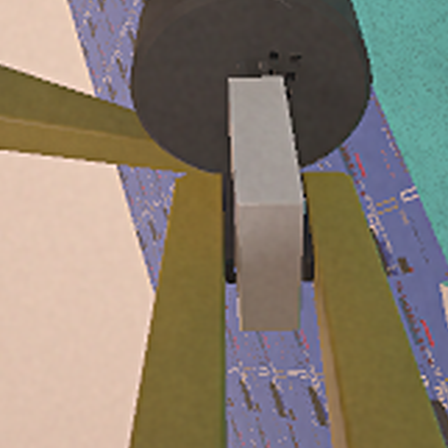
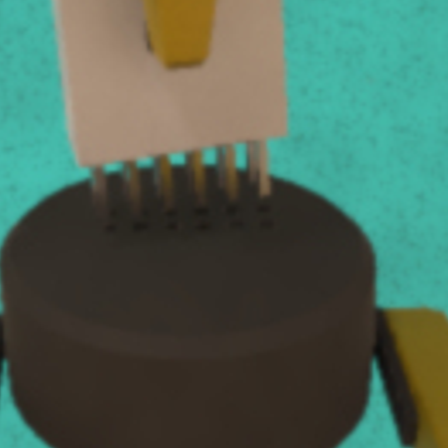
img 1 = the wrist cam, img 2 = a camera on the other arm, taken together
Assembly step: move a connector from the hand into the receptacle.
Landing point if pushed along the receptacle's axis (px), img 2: x=181, y=234
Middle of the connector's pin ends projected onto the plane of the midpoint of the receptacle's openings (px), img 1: x=252, y=93
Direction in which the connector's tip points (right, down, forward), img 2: [0.11, 0.95, 0.30]
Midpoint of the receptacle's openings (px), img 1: x=273, y=100
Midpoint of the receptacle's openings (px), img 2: x=187, y=217

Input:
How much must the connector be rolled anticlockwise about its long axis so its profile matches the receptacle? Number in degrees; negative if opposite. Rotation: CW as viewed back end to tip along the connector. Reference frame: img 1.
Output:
-11.0

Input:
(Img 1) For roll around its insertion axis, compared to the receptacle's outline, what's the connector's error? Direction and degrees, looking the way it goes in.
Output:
Counterclockwise 11.0°

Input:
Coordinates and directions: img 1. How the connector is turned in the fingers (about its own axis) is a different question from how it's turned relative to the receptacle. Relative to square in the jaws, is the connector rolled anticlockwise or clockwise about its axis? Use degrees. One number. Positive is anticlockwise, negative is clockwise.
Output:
-0.5

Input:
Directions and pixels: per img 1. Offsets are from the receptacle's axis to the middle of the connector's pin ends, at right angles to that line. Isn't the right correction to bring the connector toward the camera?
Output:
No

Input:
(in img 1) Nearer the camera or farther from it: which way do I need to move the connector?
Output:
Farther from it.
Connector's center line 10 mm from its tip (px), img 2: x=173, y=113
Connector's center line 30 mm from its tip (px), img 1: x=267, y=245

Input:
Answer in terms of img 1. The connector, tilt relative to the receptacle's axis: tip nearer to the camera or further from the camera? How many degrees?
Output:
Further, 2.8°

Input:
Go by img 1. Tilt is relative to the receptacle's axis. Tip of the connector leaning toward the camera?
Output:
No
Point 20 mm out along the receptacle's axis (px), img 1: x=282, y=184
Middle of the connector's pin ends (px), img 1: x=253, y=109
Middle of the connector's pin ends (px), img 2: x=180, y=199
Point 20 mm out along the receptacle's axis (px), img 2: x=183, y=50
